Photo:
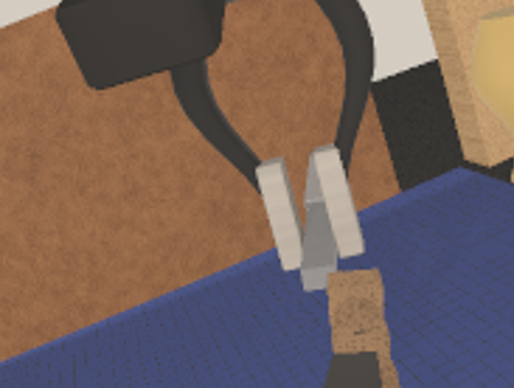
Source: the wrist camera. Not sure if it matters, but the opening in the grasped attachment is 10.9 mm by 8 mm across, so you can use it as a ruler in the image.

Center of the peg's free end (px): (319, 278)
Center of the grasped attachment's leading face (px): (353, 288)
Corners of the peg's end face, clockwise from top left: (300, 270), (333, 265), (337, 286), (304, 291)
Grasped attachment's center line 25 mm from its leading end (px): (360, 336)
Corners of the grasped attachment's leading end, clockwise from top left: (326, 272), (379, 268), (380, 305), (329, 309)
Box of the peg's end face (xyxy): [300, 265, 337, 291]
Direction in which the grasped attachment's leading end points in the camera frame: [-0.02, -0.33, 0.94]
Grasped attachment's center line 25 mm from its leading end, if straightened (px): (356, 333)
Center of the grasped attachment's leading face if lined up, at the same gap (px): (318, 296)
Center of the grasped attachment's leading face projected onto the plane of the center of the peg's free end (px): (352, 271)

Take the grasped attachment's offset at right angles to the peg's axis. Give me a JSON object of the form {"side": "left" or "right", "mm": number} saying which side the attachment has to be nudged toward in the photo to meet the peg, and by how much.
{"side": "left", "mm": 10.1}

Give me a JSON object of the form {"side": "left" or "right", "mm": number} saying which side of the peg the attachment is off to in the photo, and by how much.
{"side": "right", "mm": 10.1}

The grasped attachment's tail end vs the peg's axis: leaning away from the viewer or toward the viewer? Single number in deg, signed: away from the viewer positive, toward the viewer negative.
2

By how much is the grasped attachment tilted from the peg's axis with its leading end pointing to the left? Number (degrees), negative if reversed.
2

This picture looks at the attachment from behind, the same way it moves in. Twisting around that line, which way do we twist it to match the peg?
Counterclockwise.
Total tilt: 3°
